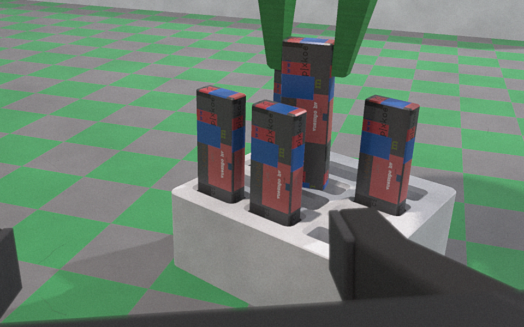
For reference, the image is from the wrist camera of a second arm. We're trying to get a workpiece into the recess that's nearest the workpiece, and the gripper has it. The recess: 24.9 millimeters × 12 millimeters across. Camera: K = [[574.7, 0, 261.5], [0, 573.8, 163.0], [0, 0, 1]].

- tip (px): [303, 183]
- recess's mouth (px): [299, 196]
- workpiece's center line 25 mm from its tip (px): [305, 136]
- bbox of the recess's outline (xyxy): [272, 185, 326, 208]
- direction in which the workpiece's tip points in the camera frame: [-0.01, 0.92, 0.40]
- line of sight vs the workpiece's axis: 65°
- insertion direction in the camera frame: [-0.03, 0.91, 0.40]
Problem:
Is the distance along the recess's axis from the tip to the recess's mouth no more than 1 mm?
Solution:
no
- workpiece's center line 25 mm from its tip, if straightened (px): [306, 136]
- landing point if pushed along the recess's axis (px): [302, 193]
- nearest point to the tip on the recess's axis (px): [299, 186]
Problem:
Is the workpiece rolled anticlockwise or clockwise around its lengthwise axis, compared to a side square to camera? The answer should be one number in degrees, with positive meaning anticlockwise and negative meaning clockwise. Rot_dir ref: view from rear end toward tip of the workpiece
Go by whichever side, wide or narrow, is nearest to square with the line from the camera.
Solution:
-15
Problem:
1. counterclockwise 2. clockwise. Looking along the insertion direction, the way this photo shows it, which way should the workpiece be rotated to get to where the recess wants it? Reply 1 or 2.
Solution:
2
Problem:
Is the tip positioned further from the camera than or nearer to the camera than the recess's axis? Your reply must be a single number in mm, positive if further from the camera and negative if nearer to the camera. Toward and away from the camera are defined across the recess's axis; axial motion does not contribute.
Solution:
3.4
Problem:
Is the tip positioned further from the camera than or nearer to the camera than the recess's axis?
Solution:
further
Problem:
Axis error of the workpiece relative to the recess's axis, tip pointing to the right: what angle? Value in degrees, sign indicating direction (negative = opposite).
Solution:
1
